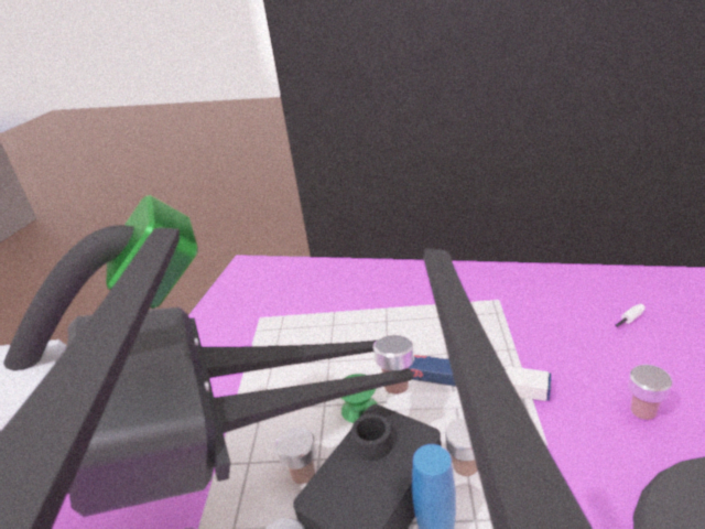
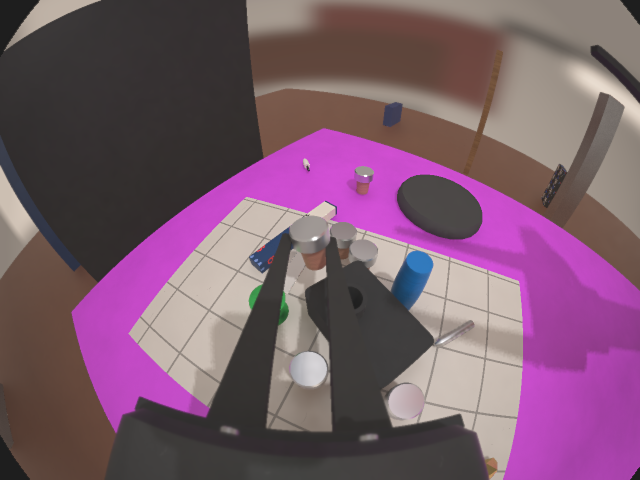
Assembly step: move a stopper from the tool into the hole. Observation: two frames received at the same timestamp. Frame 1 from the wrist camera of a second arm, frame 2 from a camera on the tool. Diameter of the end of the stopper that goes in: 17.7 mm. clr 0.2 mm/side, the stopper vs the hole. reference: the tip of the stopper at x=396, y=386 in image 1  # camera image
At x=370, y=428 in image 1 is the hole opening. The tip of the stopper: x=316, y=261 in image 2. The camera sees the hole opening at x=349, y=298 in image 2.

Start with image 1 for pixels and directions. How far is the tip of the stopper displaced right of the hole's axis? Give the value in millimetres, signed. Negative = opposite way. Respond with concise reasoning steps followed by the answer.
Lower end at x=396, y=386, hole at x=370, y=428
Gap along the axis ≈ 2.7 mm
Pushed straight in, it lands at x=396, y=389
Its miss has a component of 30.5 px right
Scale that way ≈ 1.61 px/mm
Offset = 30.5 / 1.61 = 18.9 mm
Answer: +18.9

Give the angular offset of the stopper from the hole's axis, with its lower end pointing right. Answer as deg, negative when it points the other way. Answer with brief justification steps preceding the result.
Lower end at x=396, y=386
30 mm back along its center line: x=393, y=346
If it were straight, that would be at x=392, y=351
The difference has a component of 1.7 px right
At about 1.62 px/mm, that's 1.7 / 1.62 = 1.0 mm
Its upper end leans asin(1.0 / 30) = 2° that way, so its lower end points left
Answer: -2

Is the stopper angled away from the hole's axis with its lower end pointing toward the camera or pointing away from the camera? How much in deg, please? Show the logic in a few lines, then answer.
Lower end at x=396, y=386
30 mm back along its center line: x=393, y=346
If it were straight, that would be at x=392, y=351
The difference has a component of 4.7 px away from the camera
At about 1.07 px/mm, that's 4.7 / 1.07 = 4.4 mm
Its upper end leans asin(4.4 / 30) = 8° that way, so its lower end points toward the camera
Answer: Toward, 8 degrees

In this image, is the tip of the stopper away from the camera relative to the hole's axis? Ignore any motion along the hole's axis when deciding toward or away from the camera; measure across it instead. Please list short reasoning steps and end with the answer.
Image 1: lower end at x=396, y=386, hole at x=370, y=428
Image 2: lower end at x=316, y=261, hole at x=349, y=298
Let g be the gap along the axis, d the offset away from image 1's camera, and s the offset to the right in image 1
s ≈ 19.0 mm
In image 1 it looks 23.2 mm out along the axis: 0.66 g + 0.75 d - 0.03 s = 23.2
In image 2 it looks -26.4 mm across the axis (right is positive): -0.99 d + 0.15 s = -26.4
Solving: g = 2.4 mm, d = 29.5 mm
Answer: Yes

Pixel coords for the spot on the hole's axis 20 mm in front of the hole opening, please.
x=367, y=405

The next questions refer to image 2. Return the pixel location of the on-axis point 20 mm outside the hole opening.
x=351, y=281

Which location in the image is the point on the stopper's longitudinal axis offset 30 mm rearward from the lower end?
x=308, y=229

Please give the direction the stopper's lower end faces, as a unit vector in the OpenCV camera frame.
[0.12, 0.72, 0.69]

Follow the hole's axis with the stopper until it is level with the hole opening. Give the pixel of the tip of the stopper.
x=316, y=264

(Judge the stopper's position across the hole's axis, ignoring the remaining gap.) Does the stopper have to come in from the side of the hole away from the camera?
Yes
